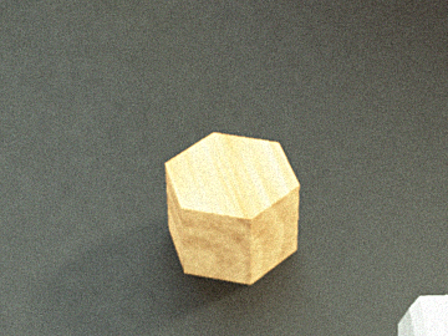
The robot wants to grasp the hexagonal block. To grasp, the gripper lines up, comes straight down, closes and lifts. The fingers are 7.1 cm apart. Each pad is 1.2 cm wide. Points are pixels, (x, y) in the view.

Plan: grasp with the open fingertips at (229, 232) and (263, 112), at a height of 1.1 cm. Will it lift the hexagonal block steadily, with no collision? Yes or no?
No
